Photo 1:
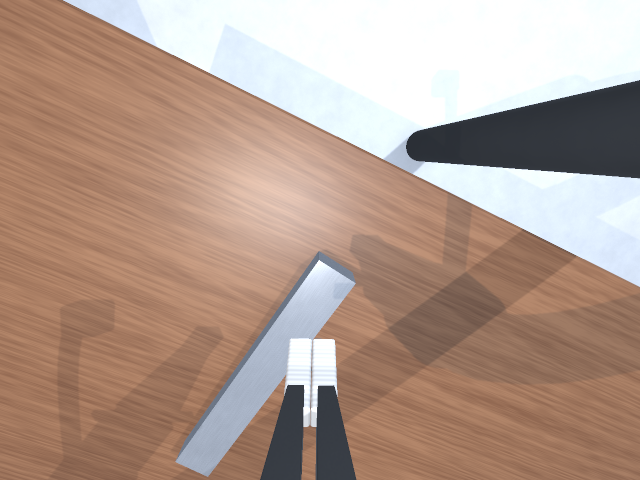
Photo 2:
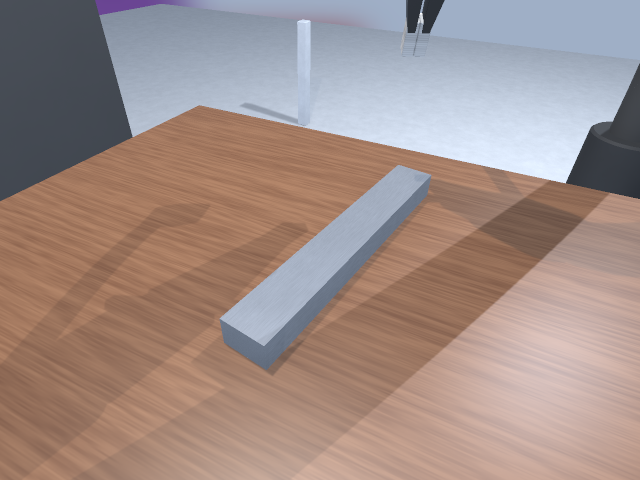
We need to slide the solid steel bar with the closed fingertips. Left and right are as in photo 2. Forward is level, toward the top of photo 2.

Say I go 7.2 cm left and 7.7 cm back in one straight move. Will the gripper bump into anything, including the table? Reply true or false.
false
